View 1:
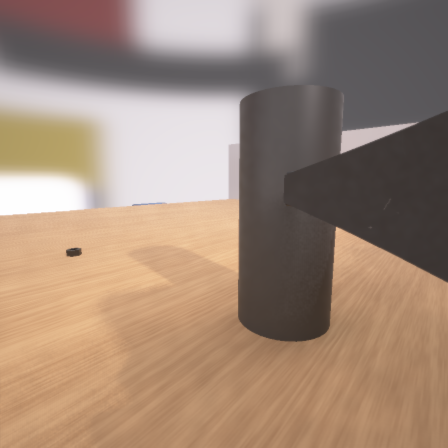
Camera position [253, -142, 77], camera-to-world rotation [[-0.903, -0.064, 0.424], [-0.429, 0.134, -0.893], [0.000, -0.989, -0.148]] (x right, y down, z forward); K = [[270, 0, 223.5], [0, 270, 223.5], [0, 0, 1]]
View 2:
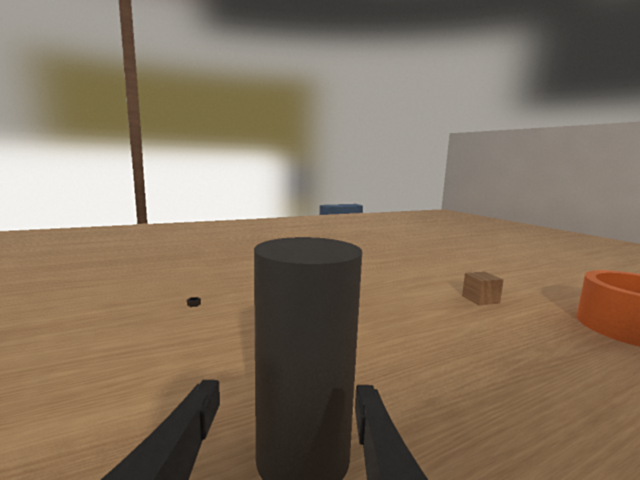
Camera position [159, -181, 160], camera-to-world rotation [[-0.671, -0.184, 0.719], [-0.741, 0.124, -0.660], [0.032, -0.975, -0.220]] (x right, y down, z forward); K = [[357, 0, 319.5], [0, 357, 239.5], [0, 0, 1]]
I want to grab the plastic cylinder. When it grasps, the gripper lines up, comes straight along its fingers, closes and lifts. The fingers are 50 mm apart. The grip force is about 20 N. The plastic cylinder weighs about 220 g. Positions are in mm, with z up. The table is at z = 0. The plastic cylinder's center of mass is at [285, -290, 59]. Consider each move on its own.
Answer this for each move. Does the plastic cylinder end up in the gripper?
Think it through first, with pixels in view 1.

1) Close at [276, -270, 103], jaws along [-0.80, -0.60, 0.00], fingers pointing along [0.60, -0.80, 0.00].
Open fingertips: [246, 120] and [350, 125]
Their height above the table: 103 mm
Way in: clear.
The fingers overlap it by 4 mm from their tips.
They meet a corner or a slope.
That's too steep for friction to hold.
Answer: No

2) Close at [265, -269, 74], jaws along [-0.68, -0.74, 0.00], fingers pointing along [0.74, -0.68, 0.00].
Open fingertips: [274, 191] and [364, 189]
Their height above the table: 74 mm
Way in: clear.
Between the pads: nothing. They close 3 mm short of it.
Answer: No
